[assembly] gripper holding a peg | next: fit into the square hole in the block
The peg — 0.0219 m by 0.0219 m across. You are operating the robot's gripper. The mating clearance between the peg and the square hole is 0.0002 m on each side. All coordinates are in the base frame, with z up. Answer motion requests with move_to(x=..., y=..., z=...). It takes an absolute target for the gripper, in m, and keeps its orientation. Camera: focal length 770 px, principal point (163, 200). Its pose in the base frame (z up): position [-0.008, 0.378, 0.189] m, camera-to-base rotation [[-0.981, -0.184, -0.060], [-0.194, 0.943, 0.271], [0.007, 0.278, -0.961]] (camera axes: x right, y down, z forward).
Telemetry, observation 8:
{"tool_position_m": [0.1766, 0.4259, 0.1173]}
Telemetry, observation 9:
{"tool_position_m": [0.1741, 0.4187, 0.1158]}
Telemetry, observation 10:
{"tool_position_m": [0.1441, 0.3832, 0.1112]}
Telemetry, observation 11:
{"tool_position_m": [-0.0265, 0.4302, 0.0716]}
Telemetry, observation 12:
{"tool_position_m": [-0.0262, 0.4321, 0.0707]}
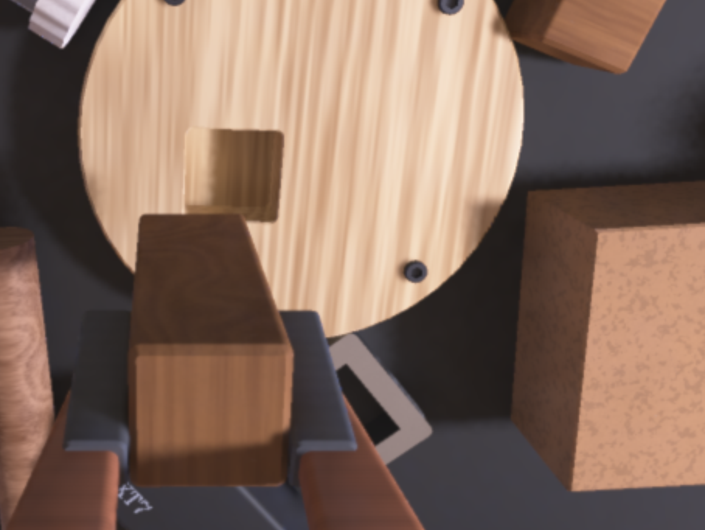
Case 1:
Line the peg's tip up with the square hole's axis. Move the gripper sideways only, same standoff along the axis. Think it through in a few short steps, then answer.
Now at [-0.0262, 0.4321, 0.0707]
Move by [-0.0079, -0.0143, 0.0000]
x: -0.0262 - 0.0079 = -0.0341
y: 0.4321 - 0.0143 = 0.4178
z: 0.0707 + 0.0000 = 0.0707
Final answer: move_to(x=-0.0341, y=0.4178, z=0.0707)
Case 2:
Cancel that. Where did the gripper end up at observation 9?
[0.1741, 0.4187, 0.1158]
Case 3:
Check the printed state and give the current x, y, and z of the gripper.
[-0.0262, 0.4321, 0.0707]
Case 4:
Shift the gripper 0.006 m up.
move_to(x=-0.0262, y=0.4321, z=0.0767)
